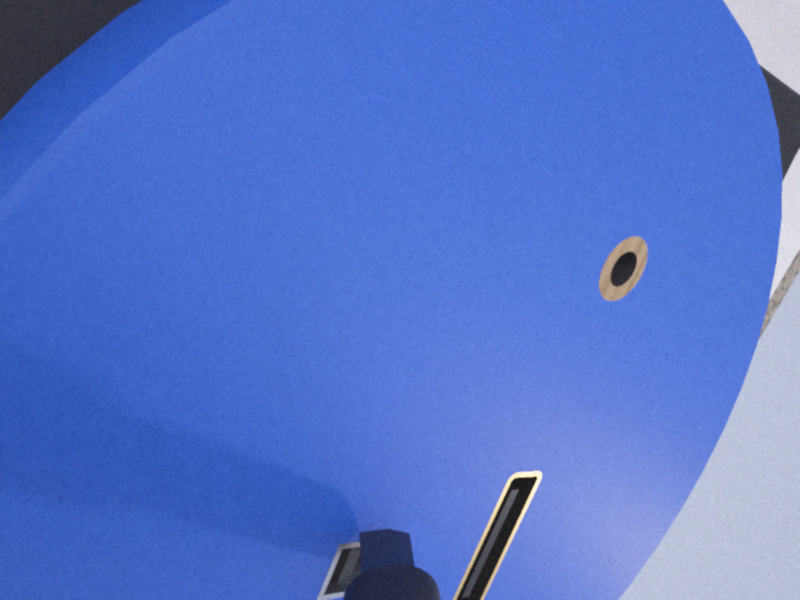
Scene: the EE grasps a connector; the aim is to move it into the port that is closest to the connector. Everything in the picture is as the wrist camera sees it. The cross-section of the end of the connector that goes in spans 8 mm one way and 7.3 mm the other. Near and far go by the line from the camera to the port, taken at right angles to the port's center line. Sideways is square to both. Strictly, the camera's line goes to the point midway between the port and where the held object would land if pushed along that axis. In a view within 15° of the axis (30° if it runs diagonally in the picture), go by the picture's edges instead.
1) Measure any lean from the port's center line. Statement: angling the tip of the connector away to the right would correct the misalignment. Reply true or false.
false

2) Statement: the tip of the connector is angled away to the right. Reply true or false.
true

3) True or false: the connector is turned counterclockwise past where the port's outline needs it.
True

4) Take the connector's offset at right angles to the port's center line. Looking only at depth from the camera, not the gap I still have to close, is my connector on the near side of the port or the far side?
It's on the near side.

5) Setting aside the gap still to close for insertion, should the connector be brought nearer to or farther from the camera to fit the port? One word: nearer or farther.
farther

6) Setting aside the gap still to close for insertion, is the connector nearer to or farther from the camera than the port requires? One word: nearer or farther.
nearer

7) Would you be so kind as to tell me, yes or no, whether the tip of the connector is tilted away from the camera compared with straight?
Yes

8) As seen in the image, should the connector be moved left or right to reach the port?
Left

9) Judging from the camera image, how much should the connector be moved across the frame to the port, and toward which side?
5.3 mm toward the left
